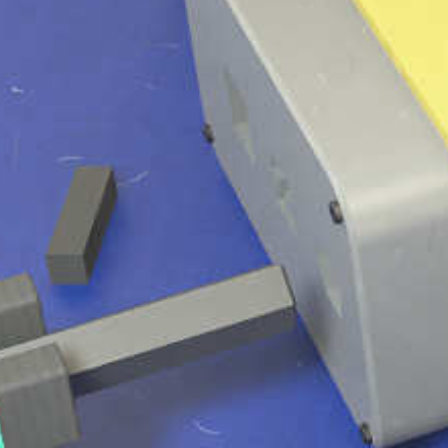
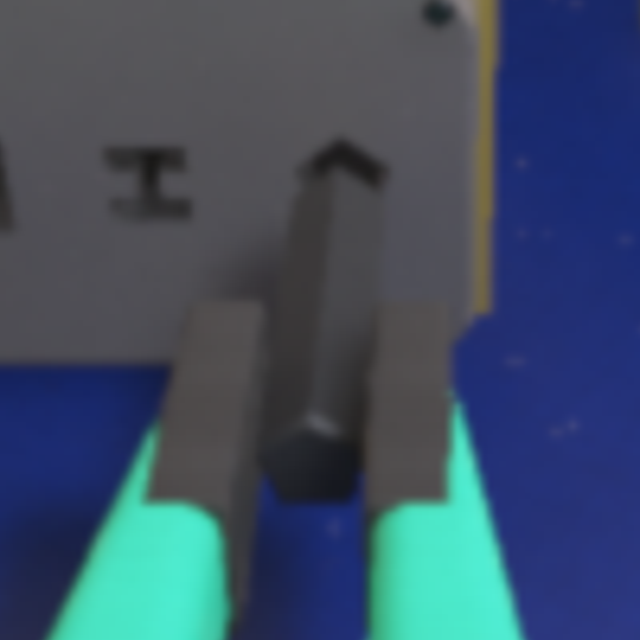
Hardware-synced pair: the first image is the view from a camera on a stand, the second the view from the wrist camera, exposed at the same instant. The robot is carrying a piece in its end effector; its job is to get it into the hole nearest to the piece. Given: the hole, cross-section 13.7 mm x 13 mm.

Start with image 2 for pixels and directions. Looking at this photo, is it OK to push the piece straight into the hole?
Yes. It's lined up and straight, so push it straight in.
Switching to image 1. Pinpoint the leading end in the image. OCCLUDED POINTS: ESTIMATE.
(287, 291)
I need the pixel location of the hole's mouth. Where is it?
(329, 279)
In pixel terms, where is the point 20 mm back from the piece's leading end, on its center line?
(179, 325)
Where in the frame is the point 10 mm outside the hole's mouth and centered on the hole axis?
(276, 296)
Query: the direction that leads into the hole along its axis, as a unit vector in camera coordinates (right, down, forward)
[0.93, -0.25, 0.28]
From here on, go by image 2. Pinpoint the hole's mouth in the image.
(342, 183)
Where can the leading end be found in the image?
(339, 208)
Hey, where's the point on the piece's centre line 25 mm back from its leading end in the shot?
(330, 301)
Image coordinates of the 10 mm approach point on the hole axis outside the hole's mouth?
(339, 216)
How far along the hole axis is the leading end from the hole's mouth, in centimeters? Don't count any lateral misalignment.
0.78 cm
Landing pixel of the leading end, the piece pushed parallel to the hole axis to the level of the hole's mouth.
(342, 182)
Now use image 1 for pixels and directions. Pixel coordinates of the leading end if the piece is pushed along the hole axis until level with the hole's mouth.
(329, 278)
